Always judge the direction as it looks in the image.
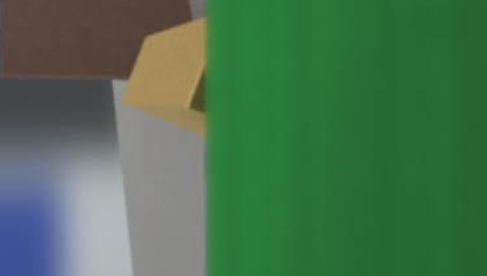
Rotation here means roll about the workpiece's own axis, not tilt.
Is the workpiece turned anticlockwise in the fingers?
No
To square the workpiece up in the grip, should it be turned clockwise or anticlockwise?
Anticlockwise
